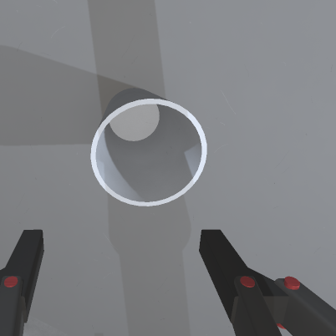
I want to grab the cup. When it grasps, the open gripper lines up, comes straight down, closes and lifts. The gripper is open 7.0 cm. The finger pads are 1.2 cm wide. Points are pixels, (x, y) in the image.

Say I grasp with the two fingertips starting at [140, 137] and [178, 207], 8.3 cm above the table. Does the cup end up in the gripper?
Yes.
